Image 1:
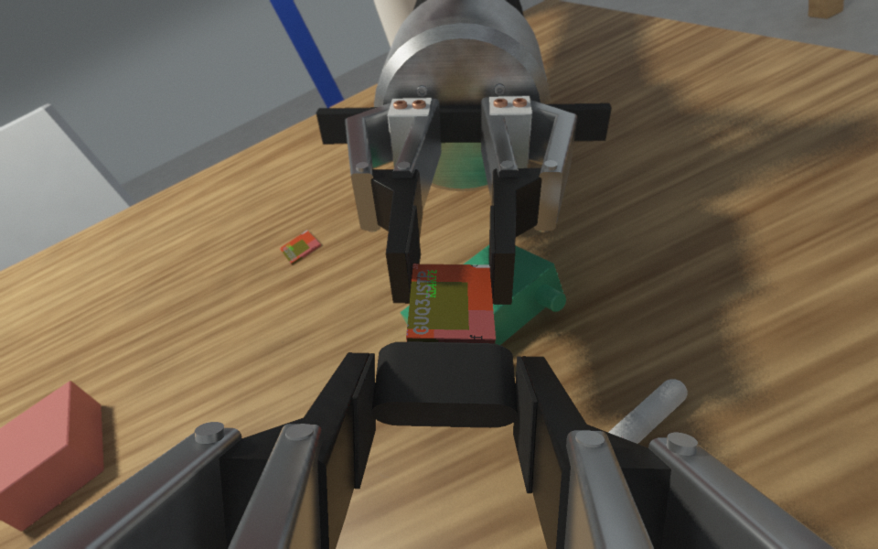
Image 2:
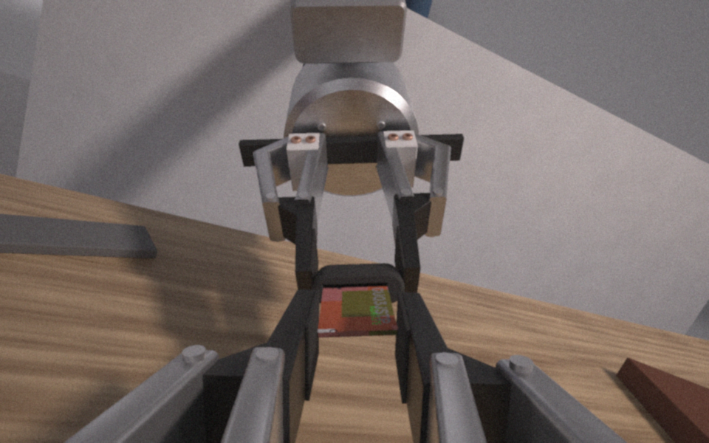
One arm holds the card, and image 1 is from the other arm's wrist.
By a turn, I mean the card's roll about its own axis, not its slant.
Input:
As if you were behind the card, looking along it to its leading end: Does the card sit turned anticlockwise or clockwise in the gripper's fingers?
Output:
Anticlockwise
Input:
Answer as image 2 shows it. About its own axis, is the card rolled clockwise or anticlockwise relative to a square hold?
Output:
Anticlockwise
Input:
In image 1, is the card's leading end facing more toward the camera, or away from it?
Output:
Toward
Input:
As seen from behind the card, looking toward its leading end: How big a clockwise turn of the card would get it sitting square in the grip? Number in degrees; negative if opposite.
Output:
2.7
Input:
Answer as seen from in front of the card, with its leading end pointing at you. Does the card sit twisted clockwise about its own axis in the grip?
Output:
Yes
